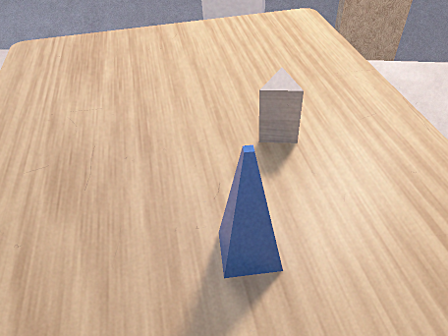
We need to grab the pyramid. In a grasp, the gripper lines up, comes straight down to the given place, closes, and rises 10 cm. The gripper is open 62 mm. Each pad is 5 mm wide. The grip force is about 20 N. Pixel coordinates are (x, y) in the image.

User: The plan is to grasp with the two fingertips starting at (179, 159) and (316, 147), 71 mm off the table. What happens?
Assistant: It's held firmly, and lifts cleanly.
